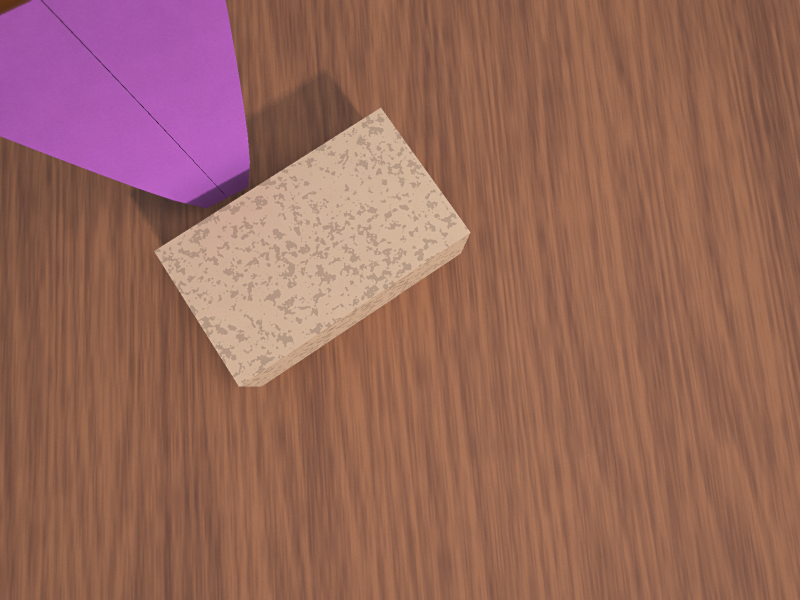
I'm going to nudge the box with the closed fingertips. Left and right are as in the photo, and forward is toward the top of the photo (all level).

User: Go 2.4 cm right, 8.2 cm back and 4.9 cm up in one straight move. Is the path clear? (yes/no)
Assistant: no
